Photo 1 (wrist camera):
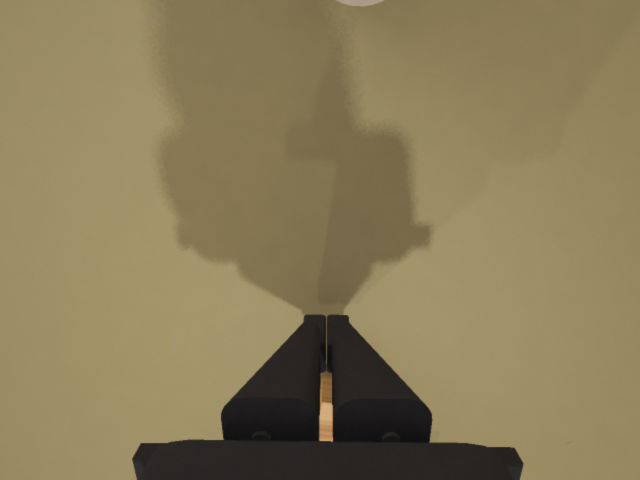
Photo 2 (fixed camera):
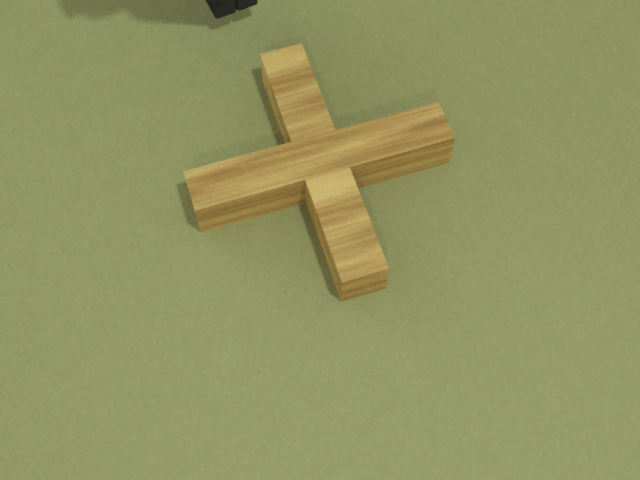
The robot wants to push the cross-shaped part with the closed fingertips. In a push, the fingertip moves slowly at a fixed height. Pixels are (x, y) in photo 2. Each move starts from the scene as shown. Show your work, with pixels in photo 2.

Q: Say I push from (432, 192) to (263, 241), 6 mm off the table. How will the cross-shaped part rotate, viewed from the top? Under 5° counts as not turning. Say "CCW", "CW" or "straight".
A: Center of mass: (320, 166)
Looking along the push, its line passes 23 mm left of the center of mass.
Pushing on the left turns it clockwise.
Answer: CW

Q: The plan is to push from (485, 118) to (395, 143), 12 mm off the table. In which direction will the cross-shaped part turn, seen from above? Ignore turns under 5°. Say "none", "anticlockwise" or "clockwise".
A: Center of mass: (320, 166)
The line of the push goes through the center of mass.
That leaves almost no lever to turn it.
Answer: none

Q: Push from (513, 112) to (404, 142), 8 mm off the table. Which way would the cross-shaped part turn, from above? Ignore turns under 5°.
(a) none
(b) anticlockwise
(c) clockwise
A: Center of mass: (320, 166)
Looking along the push, its line passes 1 mm right of the center of mass.
That leaves almost no lever to turn it.
Answer: a

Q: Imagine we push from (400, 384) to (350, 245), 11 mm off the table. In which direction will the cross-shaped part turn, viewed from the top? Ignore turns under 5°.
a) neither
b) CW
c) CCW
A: Center of mass: (320, 166)
The line of the push goes through the center of mass.
That leaves almost no lever to turn it.
Answer: a

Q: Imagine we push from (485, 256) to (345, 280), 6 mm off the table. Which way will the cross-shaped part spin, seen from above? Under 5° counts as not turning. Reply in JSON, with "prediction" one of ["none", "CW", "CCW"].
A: Center of mass: (320, 166)
Looking along the push, its line passes 49 mm left of the center of mass.
Pushing on the left turns it clockwise.
Answer: {"prediction": "CW"}

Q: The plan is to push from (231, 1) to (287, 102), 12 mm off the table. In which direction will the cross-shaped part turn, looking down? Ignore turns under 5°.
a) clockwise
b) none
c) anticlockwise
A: Center of mass: (320, 166)
The line of the push goes through the center of mass.
That leaves almost no lever to turn it.
Answer: b
